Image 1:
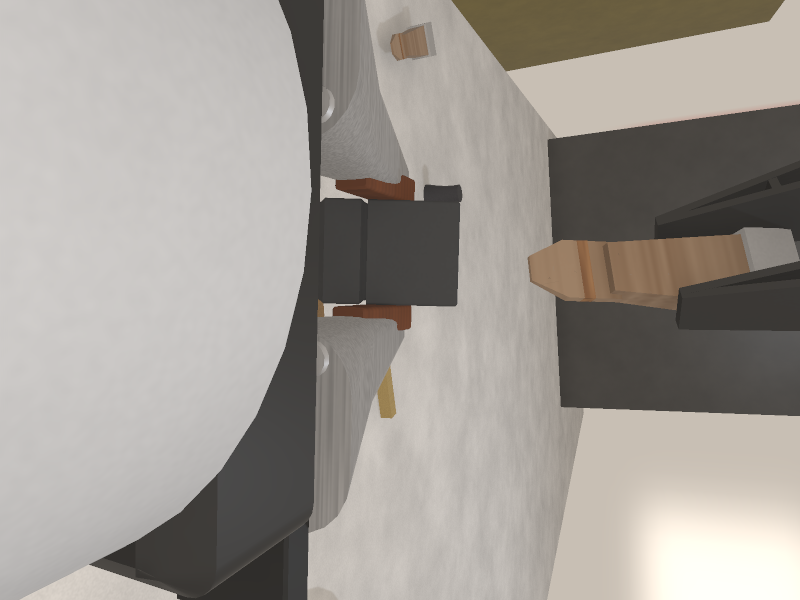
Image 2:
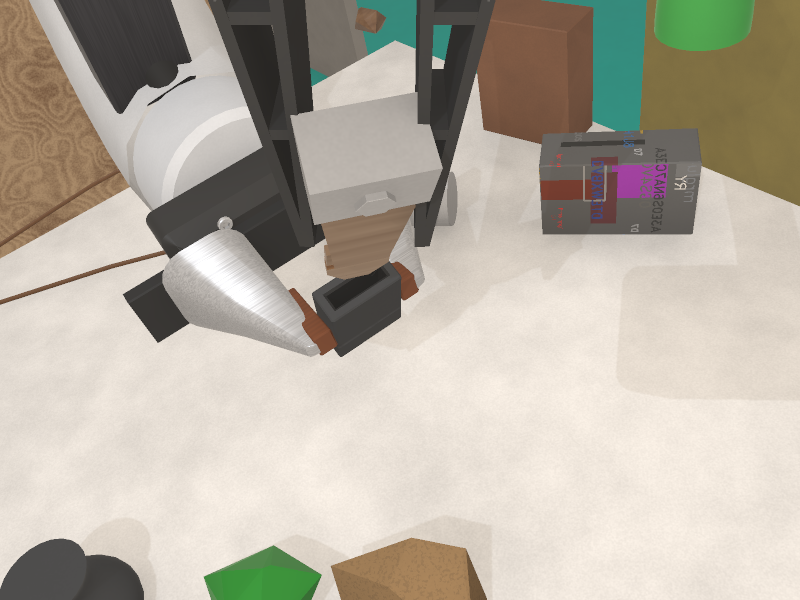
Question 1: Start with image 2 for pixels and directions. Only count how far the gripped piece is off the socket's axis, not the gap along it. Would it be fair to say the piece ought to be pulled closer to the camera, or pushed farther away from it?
pushed
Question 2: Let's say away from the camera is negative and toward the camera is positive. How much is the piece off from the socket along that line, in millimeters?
+6 mm
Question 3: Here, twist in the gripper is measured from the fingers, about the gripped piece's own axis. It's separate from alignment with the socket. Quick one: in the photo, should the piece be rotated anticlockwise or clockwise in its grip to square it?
It should be rotated clockwise in its grip.
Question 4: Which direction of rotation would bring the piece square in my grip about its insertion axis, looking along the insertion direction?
Clockwise
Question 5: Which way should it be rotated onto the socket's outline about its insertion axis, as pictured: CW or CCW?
CCW
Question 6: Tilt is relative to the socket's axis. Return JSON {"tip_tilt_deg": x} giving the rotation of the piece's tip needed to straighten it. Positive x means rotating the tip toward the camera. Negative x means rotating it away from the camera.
{"tip_tilt_deg": 7}
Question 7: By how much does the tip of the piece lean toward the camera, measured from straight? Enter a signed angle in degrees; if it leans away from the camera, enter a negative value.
-7°
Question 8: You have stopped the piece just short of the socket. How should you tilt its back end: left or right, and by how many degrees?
Left, 4°
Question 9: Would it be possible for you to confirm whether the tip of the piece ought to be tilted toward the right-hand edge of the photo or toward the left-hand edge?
It ought to be tilted toward the right-hand edge.
